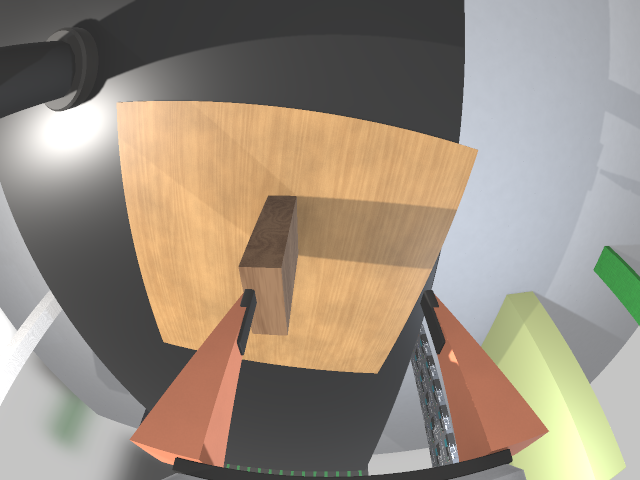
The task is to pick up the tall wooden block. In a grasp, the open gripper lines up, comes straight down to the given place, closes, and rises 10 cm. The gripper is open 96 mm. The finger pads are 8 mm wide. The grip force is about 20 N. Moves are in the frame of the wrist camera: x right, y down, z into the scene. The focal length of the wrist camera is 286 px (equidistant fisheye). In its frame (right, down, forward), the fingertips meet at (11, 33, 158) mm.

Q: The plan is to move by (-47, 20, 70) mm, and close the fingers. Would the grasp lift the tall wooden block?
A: Yes

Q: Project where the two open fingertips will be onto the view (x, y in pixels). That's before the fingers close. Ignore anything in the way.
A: (221, 302) and (335, 306)

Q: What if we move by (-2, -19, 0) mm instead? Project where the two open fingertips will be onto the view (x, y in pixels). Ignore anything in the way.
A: (252, 263) and (420, 265)

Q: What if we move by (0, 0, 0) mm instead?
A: (255, 296) and (421, 297)
